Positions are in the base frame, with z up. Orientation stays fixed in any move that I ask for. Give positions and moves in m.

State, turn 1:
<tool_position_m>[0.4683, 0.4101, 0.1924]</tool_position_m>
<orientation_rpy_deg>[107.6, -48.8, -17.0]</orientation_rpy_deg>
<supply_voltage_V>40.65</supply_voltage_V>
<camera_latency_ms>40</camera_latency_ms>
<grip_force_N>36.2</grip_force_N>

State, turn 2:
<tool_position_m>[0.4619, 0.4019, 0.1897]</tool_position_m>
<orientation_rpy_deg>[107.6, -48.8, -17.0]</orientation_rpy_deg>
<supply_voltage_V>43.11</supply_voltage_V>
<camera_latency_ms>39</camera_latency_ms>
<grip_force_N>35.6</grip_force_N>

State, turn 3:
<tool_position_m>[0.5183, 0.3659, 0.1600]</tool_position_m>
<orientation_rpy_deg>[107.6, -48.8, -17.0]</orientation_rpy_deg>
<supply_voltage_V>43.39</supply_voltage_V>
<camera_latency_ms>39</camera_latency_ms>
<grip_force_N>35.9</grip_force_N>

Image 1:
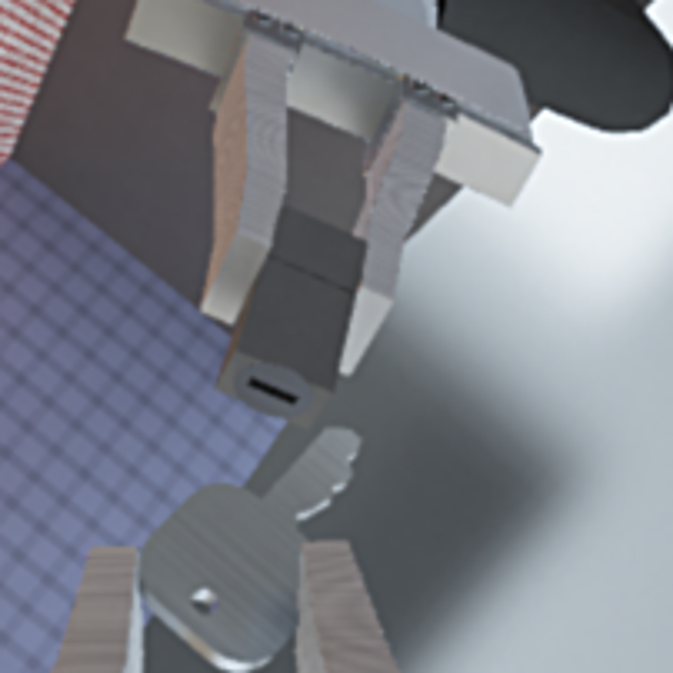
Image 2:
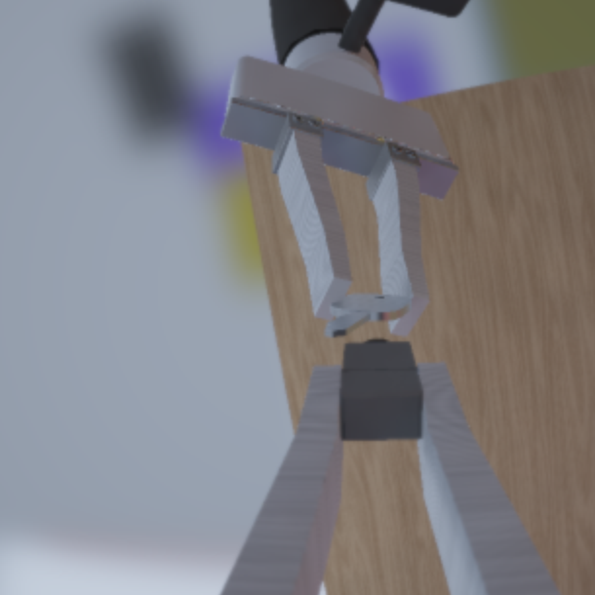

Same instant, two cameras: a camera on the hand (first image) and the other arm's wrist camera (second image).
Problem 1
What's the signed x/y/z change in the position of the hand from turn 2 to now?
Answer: [0.0564, -0.0360, -0.0297]
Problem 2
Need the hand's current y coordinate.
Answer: 0.3659 m
